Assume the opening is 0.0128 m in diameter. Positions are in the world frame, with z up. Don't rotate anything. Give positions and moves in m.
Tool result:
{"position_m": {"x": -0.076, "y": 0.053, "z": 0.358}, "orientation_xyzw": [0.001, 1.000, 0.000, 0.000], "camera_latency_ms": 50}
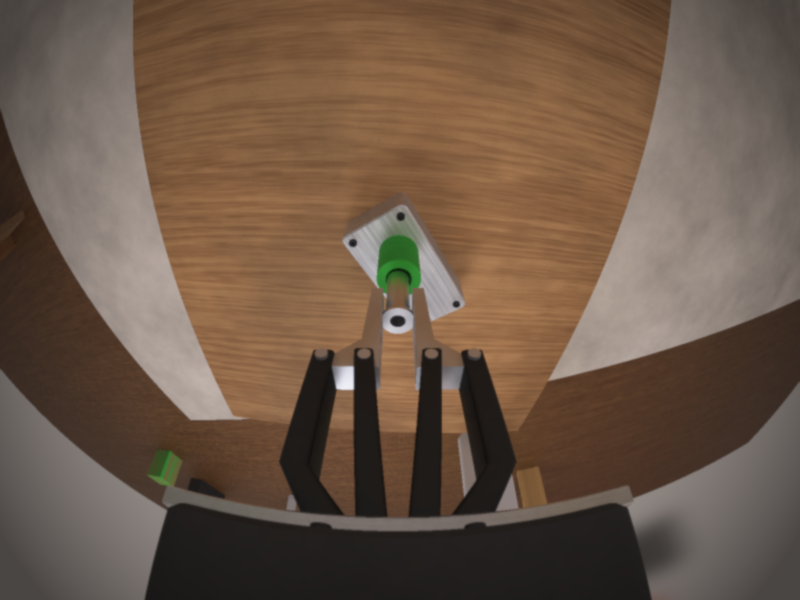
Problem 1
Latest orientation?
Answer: [0.001, 1.000, 0.000, 0.000]
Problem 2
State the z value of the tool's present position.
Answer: 0.358 m
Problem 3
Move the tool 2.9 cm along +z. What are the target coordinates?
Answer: {"x": -0.076, "y": 0.053, "z": 0.387}
